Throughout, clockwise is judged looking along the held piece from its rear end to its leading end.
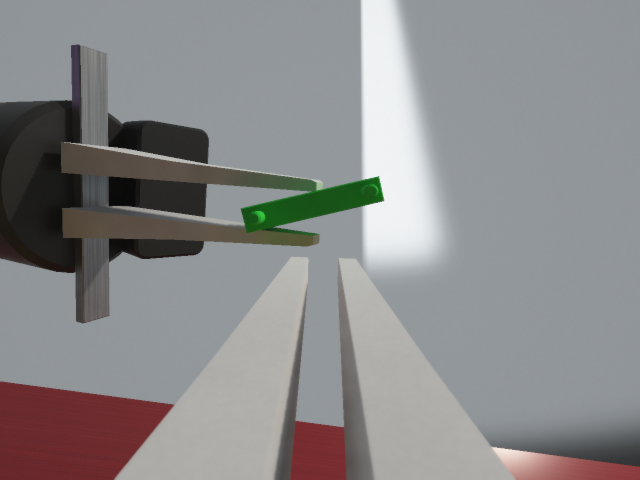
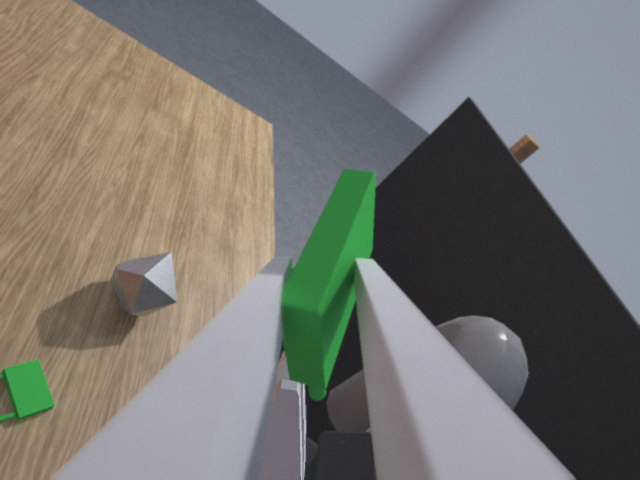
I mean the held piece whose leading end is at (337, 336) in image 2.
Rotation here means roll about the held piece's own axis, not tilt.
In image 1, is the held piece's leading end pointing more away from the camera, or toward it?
Toward
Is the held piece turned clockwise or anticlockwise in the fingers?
Clockwise
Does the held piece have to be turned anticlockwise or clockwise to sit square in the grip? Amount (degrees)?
17° anticlockwise
